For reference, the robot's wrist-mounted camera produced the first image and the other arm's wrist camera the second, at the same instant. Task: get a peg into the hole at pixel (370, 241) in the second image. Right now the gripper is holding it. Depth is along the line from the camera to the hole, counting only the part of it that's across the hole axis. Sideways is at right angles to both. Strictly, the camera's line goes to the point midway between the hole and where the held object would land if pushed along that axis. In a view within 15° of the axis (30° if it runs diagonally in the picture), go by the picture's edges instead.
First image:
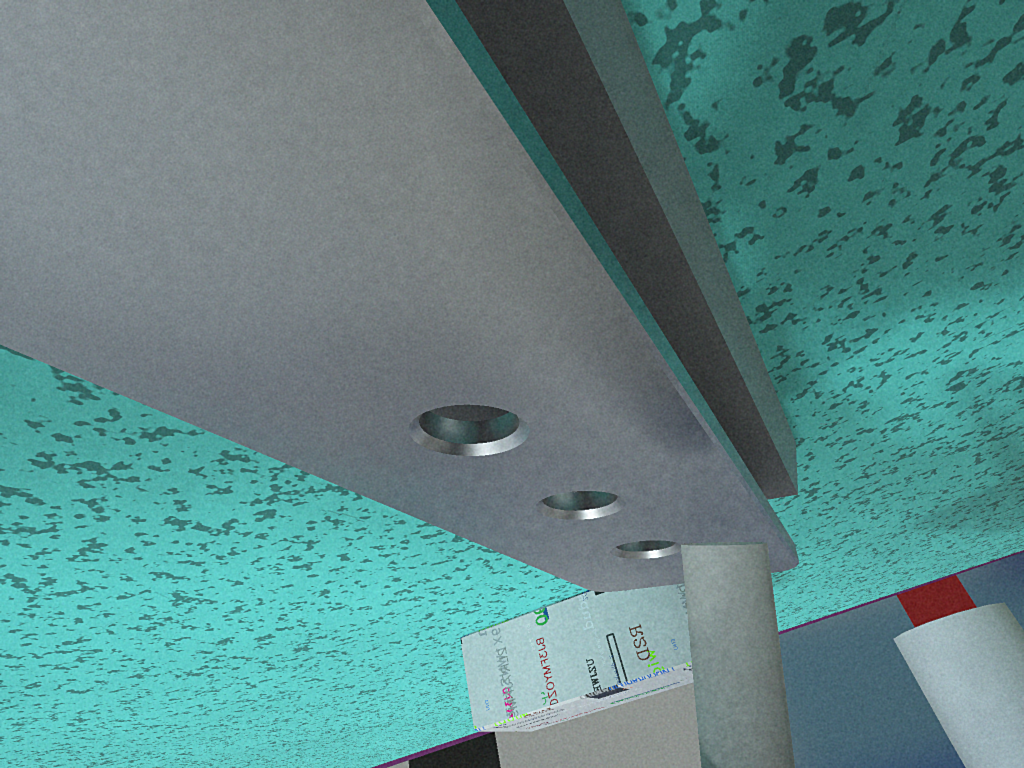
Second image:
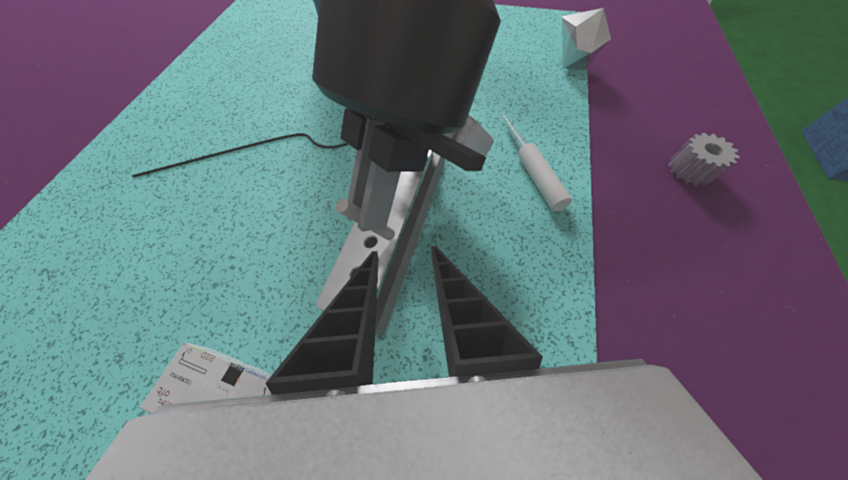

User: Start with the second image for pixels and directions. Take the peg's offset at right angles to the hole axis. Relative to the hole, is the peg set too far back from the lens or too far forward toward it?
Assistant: Too far forward toward the lens, 9.5 mm.
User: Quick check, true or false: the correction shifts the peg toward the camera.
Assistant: False
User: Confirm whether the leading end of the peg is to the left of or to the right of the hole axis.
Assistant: right
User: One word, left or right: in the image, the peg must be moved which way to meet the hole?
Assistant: left
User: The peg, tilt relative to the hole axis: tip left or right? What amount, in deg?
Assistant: 16 degrees right
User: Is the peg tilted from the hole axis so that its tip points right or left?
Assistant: right
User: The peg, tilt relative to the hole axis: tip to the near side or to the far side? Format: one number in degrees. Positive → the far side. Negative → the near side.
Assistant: +4
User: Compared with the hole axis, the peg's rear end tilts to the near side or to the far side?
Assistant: near side
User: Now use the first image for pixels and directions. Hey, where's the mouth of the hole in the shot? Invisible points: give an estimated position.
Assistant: (580, 506)
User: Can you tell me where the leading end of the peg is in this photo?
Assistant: (723, 543)
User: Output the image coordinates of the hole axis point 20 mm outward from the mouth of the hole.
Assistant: (595, 704)
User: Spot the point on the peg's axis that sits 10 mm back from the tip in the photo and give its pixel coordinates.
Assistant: (735, 659)
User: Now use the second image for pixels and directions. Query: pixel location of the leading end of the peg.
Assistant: (389, 234)
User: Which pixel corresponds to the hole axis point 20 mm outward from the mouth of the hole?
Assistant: (358, 225)
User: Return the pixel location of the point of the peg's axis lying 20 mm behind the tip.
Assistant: (371, 223)
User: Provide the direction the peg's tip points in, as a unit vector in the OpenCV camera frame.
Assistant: [0.41, 0.29, 0.86]
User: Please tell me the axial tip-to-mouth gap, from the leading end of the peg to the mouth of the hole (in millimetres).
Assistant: 7.3
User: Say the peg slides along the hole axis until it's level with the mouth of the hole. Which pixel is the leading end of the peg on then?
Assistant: (393, 240)
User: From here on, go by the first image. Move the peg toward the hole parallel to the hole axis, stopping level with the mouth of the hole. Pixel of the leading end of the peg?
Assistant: (709, 470)
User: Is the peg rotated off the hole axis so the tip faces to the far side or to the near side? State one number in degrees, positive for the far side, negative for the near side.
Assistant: -16
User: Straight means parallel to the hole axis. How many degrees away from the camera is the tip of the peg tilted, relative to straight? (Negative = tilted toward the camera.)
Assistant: -16°
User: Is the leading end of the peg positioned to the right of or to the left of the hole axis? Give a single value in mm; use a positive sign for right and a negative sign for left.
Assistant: +13.8
